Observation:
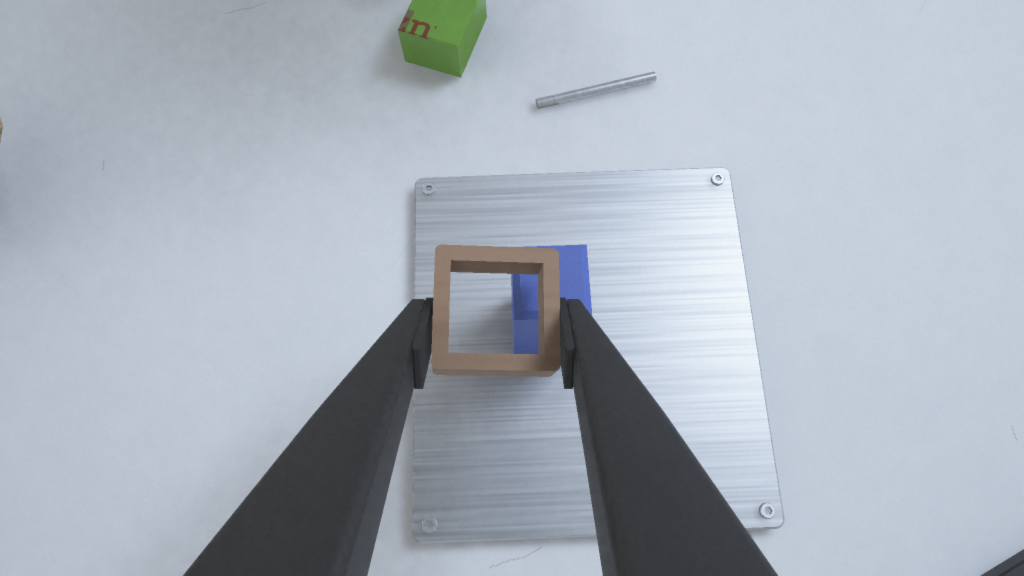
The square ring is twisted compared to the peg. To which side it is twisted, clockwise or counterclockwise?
Clockwise
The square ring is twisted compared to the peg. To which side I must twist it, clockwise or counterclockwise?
Counterclockwise
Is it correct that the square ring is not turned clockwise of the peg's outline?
No
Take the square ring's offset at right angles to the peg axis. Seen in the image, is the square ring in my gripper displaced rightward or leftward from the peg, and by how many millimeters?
Leftward, 14.6 mm
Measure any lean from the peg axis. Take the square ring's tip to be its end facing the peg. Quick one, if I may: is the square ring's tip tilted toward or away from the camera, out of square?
Away
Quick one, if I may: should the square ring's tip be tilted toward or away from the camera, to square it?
Toward
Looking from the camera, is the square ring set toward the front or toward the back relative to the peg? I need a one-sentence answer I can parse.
It is set toward the front.
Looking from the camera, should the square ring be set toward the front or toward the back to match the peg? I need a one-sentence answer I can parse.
It should be set toward the back.
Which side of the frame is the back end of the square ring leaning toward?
Right
